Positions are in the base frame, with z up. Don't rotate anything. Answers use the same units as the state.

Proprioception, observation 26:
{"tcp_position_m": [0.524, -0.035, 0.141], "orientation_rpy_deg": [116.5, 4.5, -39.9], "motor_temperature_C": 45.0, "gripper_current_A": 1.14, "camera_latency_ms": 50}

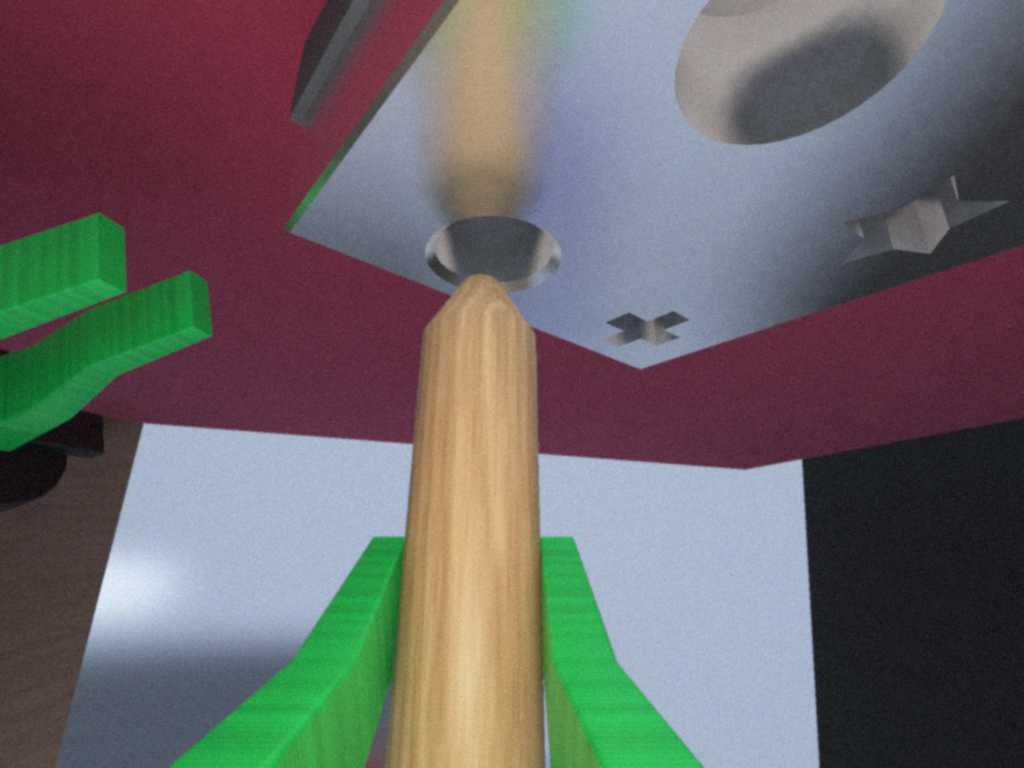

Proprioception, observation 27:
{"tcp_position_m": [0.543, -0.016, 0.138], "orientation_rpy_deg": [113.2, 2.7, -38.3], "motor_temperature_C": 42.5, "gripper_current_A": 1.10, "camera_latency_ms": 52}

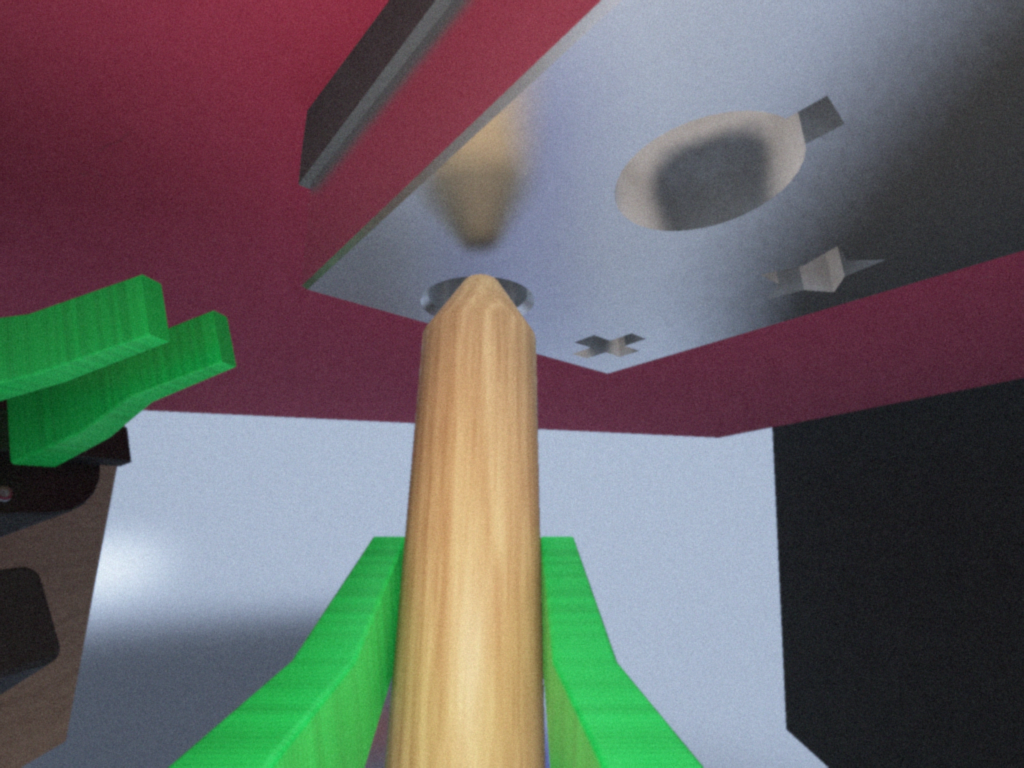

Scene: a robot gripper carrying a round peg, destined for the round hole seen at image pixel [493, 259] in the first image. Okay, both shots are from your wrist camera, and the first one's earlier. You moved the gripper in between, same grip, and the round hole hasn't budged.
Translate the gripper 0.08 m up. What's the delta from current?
[0.000, 0.000, 0.080]
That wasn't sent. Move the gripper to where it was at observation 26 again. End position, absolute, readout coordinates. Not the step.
[0.524, -0.035, 0.141]
